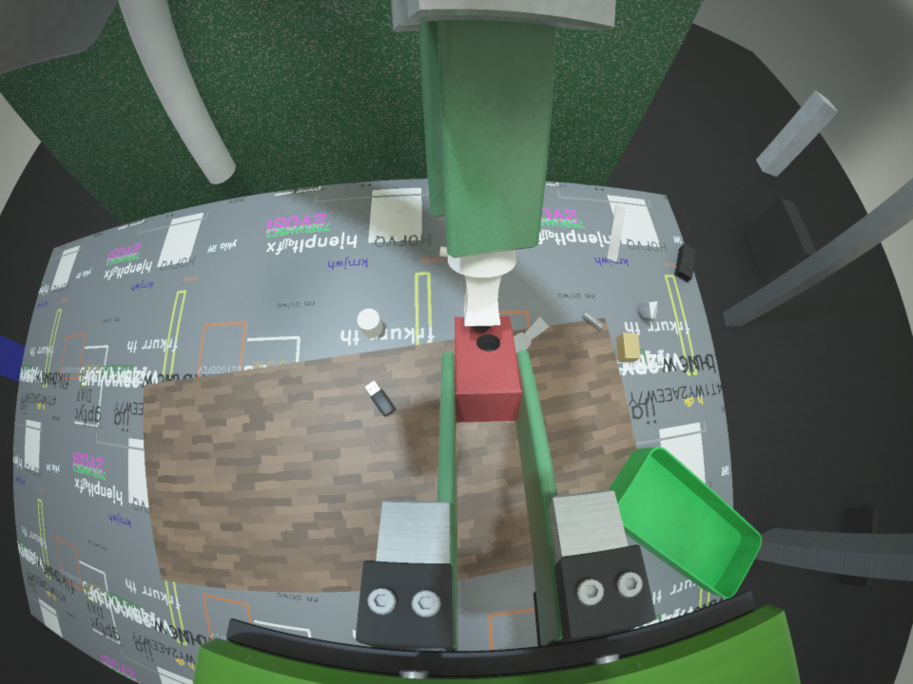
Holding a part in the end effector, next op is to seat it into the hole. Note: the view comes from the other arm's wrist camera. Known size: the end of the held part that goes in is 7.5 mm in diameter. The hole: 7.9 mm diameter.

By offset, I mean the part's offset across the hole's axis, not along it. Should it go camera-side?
Yes.

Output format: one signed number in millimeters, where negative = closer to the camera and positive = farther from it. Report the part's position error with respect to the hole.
4.4

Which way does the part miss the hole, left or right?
left

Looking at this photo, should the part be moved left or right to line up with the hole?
It should be moved right.

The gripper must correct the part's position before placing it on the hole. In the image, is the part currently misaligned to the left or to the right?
To the left

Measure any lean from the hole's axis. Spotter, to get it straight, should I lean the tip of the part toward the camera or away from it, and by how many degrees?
Away from the camera, 2°

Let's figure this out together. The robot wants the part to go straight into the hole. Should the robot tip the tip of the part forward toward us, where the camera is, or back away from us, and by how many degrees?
Back away from us, 2 degrees.

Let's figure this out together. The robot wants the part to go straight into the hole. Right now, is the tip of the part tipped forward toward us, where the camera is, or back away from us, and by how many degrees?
Forward toward us, 2 degrees.
